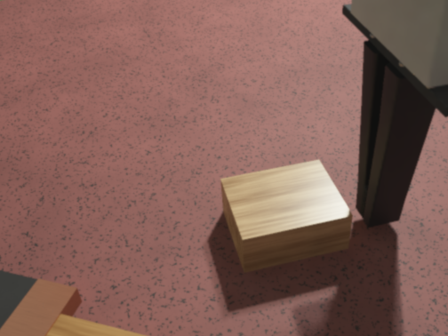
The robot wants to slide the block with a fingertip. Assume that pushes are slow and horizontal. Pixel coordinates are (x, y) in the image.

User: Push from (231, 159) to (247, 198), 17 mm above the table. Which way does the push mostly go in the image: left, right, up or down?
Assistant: down

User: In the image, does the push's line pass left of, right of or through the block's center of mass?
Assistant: Left of it

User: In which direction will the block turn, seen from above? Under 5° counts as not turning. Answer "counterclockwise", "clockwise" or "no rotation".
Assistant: counterclockwise
